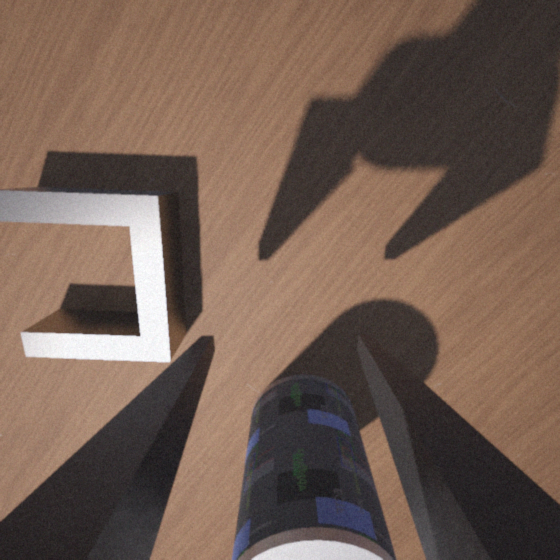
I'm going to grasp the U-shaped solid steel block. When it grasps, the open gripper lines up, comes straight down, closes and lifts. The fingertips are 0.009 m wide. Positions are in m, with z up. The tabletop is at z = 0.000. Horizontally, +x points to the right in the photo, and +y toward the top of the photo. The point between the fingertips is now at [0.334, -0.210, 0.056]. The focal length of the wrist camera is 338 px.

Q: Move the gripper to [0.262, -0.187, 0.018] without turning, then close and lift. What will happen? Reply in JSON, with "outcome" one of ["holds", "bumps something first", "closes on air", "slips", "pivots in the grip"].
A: {"outcome": "holds"}
